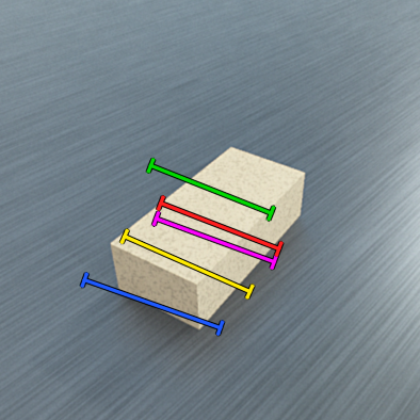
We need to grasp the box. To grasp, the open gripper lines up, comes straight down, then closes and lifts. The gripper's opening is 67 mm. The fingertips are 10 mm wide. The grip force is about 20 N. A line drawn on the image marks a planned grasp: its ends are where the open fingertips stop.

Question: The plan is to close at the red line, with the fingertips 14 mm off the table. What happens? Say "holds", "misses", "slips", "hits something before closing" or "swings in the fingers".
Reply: holds
